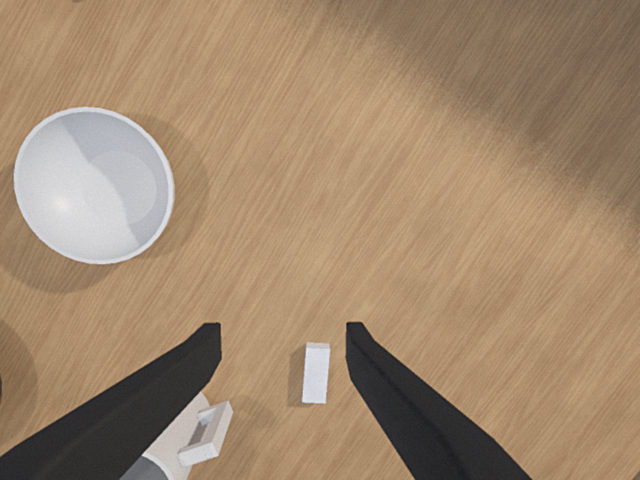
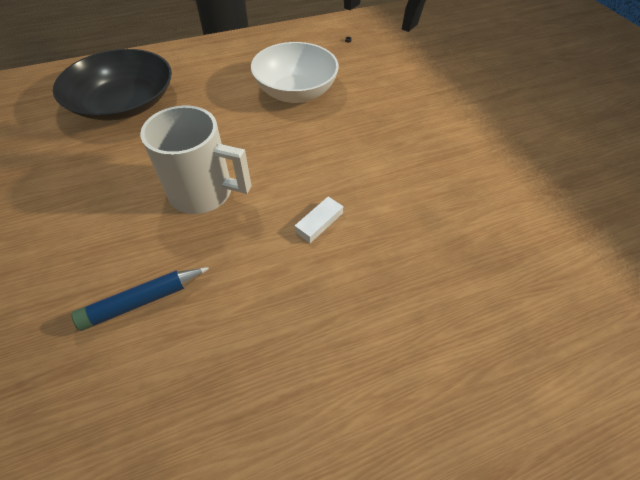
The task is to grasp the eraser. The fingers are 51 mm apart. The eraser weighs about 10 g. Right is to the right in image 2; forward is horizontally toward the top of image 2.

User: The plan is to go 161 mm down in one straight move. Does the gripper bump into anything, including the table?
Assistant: No
